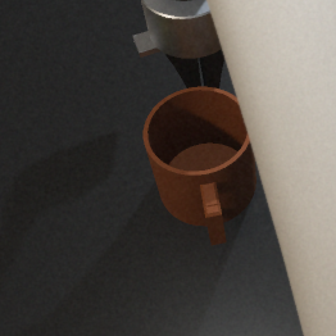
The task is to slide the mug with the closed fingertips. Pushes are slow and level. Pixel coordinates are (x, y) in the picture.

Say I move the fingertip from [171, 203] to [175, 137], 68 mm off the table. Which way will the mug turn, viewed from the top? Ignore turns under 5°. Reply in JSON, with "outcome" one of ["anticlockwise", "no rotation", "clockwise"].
{"outcome": "clockwise"}
